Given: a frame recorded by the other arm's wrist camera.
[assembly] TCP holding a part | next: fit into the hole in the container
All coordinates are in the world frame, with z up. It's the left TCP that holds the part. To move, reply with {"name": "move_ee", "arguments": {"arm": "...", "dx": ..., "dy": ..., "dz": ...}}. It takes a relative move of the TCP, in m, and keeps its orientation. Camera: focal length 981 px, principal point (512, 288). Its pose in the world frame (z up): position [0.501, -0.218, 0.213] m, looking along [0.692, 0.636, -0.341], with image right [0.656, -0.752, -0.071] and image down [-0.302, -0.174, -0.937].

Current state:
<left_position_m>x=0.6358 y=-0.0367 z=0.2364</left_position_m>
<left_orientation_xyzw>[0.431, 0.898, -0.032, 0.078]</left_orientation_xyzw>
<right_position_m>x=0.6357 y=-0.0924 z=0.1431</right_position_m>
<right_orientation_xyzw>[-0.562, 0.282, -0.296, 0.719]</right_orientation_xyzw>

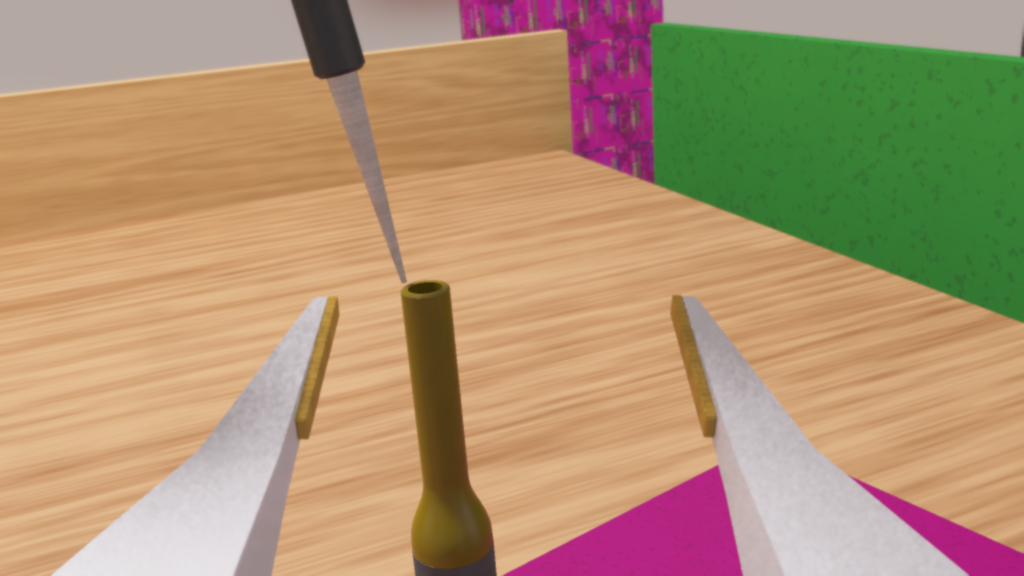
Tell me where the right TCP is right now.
x=0.6357 y=-0.0924 z=0.1431

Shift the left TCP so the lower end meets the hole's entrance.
{"name": "move_ee", "arguments": {"arm": "left", "dx": 0.0005, "dy": -0.0066, "dz": -0.0003}}
